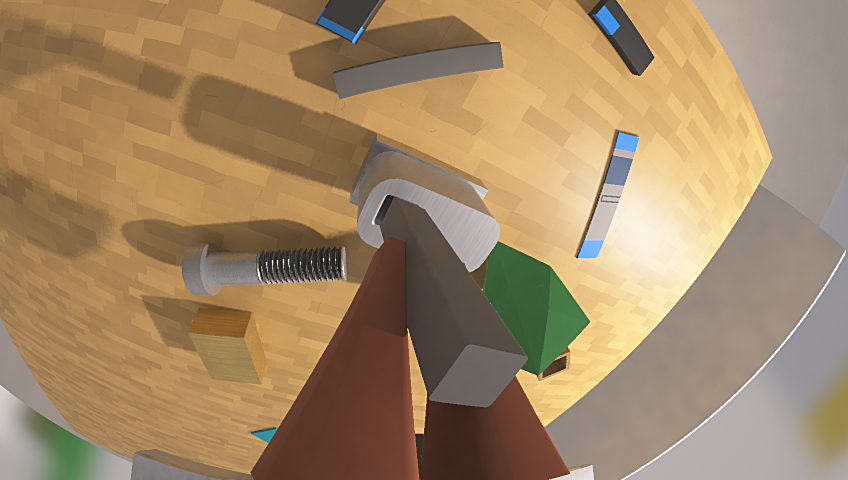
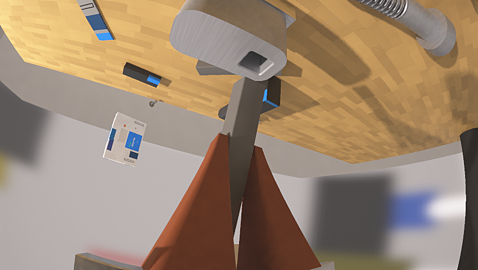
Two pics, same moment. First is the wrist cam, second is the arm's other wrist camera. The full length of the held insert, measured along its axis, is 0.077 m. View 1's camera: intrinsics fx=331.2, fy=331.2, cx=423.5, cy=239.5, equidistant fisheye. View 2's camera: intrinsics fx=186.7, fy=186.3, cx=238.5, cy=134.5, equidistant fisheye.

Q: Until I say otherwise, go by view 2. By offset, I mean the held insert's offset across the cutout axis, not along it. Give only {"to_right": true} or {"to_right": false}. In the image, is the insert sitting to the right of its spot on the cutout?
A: {"to_right": false}
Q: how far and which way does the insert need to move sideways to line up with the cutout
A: 1.7 mm right
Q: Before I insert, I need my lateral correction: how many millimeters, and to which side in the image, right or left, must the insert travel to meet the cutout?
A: 1.7 mm, right
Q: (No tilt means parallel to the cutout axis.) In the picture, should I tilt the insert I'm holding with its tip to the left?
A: Yes
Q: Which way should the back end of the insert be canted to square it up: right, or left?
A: It should be canted right.
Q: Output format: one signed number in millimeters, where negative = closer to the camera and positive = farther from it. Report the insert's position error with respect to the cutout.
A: 4.5
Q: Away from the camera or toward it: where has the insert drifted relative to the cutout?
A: Away from it
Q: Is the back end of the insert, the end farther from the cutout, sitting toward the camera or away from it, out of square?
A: Away from it
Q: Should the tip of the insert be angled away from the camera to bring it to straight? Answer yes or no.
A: yes
